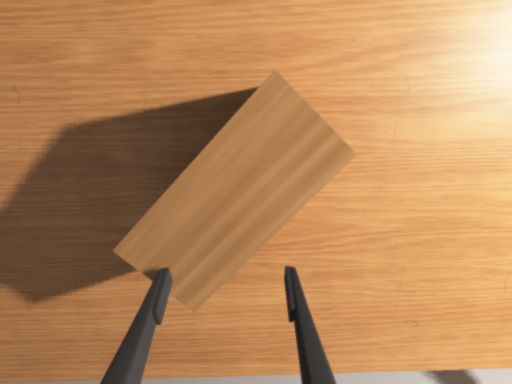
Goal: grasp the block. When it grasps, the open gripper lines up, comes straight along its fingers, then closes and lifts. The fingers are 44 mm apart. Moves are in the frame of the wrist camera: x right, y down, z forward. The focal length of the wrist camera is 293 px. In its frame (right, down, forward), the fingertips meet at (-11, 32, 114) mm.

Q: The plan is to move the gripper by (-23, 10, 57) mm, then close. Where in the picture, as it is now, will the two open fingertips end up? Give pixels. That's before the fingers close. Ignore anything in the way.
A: (159, 263) and (234, 262)

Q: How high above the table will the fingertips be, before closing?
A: 59 mm

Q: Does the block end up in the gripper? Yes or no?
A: No

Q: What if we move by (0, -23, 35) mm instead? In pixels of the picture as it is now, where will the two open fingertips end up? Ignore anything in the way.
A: (191, 209) and (277, 208)

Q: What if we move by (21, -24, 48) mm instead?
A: (233, 206) and (313, 205)

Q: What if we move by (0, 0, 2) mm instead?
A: (172, 272) and (283, 270)

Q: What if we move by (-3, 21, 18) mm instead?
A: (176, 309) and (274, 308)

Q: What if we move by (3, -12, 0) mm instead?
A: (179, 242) and (292, 240)

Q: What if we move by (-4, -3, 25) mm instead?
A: (177, 251) and (269, 250)

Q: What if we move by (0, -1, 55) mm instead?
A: (198, 246) and (275, 245)
